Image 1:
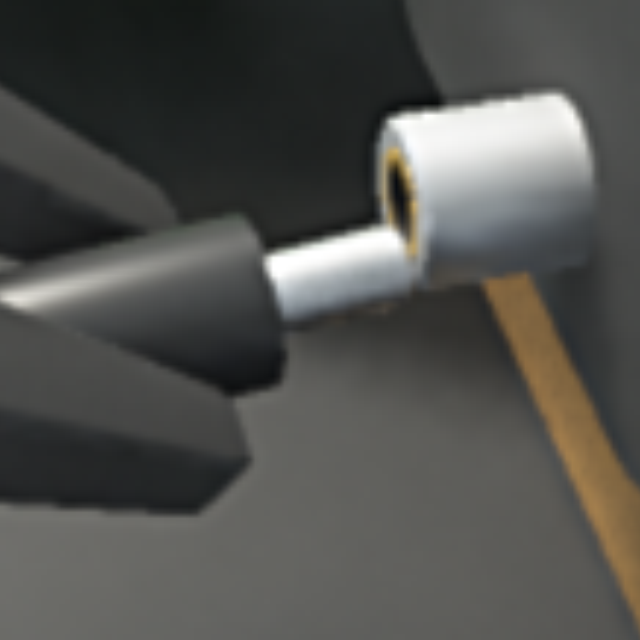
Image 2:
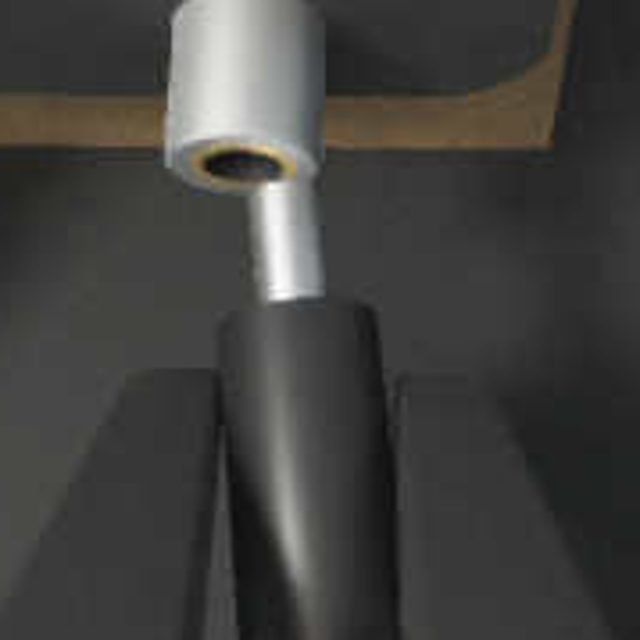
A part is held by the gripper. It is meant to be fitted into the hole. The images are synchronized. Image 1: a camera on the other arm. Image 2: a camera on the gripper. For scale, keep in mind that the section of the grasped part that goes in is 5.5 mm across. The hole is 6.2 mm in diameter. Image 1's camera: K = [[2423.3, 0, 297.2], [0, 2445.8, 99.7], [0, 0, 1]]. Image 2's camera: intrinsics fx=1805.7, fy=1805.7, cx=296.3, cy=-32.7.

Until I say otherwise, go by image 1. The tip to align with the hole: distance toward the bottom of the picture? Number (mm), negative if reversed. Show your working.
Tip at (405, 263), hole at (400, 205)
Gap along the axis ≈ 0.4 mm
Pushed straight in, it lands at (410, 262)
Its miss has a component of 57.7 px toward the bottom of the picture
Scale that way ≈ 14.77 px/mm
Offset = 57.7 / 14.77 = 3.9 mm
=> -3.9
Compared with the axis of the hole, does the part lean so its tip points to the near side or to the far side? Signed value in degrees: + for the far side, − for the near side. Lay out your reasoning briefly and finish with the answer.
If it were straight, the part would be seen about 76° from end-on
It's seen about 71° from end-on
Its rear end leans 76 - 71 = 5° to the near side, so its tip points to the far side
=> 5
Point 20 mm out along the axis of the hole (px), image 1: (113, 249)
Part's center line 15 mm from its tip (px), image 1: (198, 315)
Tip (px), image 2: (283, 185)
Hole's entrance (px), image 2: (243, 166)
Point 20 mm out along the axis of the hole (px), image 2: (230, 433)
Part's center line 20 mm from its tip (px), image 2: (308, 448)
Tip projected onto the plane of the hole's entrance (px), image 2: (283, 180)
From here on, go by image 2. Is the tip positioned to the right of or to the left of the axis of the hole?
Right
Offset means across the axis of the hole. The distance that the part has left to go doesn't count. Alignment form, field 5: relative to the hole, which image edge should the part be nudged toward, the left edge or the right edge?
Left edge
